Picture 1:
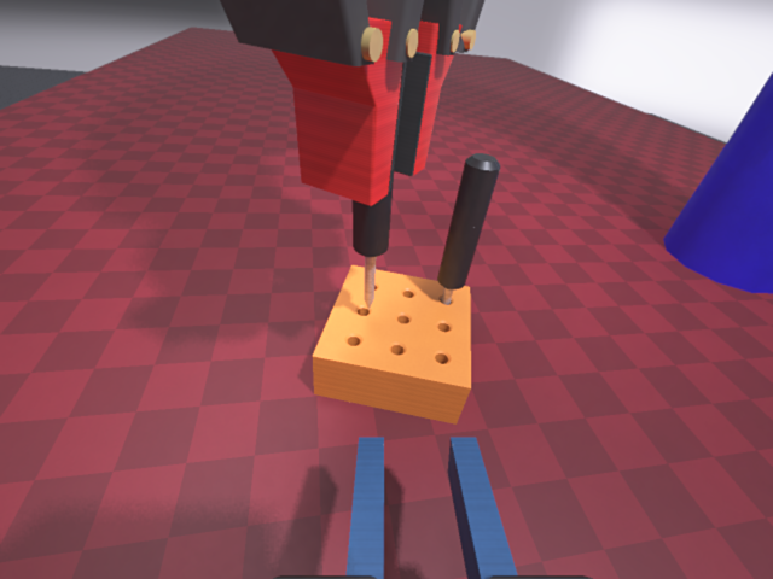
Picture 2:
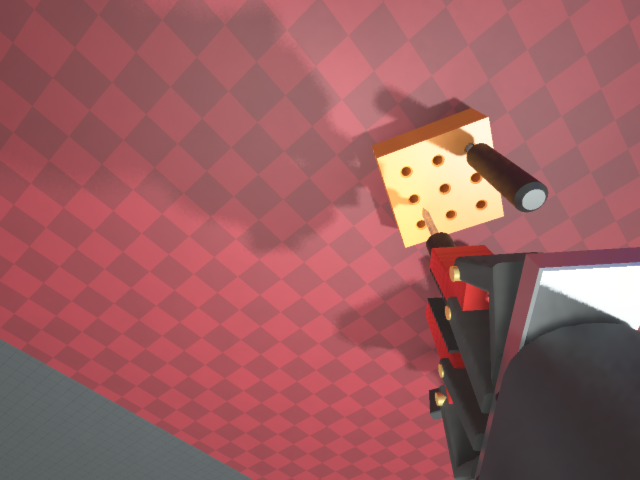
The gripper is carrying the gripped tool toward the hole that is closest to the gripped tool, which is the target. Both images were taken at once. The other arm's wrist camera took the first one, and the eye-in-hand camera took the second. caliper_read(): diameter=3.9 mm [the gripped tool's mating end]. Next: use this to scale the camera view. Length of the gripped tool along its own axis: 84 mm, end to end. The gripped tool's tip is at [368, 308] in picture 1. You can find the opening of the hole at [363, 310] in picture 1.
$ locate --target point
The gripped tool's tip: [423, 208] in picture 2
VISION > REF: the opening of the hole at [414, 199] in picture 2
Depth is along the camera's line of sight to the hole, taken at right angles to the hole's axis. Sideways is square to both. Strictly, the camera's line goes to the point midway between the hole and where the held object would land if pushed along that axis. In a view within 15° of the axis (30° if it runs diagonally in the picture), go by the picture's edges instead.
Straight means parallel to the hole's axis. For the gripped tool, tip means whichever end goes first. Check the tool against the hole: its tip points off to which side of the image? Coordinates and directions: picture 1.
Right

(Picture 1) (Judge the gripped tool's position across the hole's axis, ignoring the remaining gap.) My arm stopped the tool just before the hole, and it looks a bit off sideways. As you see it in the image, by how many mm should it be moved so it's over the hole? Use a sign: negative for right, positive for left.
+2.0 mm

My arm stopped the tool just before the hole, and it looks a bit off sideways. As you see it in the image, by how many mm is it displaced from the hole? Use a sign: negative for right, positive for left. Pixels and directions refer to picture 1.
-2.0 mm

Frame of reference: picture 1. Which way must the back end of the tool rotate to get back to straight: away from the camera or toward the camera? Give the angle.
Away from the camera, 5°

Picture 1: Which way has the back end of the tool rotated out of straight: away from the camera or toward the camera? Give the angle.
Toward the camera, 5°

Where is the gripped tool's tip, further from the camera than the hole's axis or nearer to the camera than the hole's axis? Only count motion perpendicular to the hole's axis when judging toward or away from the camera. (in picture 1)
Nearer

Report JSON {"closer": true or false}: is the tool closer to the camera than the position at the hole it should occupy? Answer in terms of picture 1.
{"closer": true}
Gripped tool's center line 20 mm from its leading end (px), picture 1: [369, 271]
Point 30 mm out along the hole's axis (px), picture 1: [368, 249]
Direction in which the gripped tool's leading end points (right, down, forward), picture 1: [-0.06, 0.71, 0.70]
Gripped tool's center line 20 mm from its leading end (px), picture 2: [432, 229]
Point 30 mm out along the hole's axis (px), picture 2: [428, 225]
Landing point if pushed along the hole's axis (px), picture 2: [420, 204]
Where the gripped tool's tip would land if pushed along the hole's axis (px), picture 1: [367, 318]

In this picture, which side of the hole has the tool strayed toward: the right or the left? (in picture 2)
It has strayed toward the right.

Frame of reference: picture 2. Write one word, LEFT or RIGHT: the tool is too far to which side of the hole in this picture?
RIGHT
